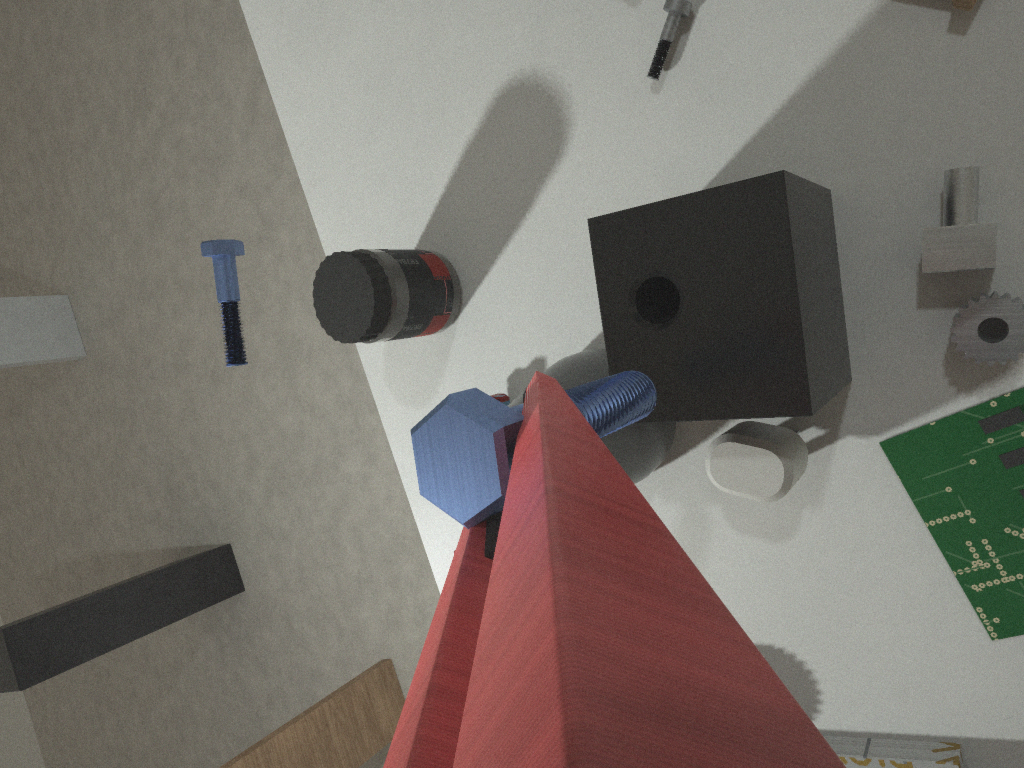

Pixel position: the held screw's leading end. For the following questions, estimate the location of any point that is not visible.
[634, 394]
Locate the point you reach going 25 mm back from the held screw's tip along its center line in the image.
[598, 408]
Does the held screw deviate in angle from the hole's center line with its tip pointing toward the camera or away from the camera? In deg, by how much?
1° away
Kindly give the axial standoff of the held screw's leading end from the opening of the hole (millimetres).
29
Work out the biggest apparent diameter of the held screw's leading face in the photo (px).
46
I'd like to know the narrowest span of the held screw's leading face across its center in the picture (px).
41
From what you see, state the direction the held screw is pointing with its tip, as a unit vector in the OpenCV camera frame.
[0.55, -0.14, 0.82]
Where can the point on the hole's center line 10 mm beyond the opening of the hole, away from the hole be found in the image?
[643, 302]
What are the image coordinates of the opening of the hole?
[655, 300]
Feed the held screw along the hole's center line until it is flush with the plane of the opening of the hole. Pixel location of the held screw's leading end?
[670, 380]
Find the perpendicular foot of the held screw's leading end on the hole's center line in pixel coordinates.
[617, 305]
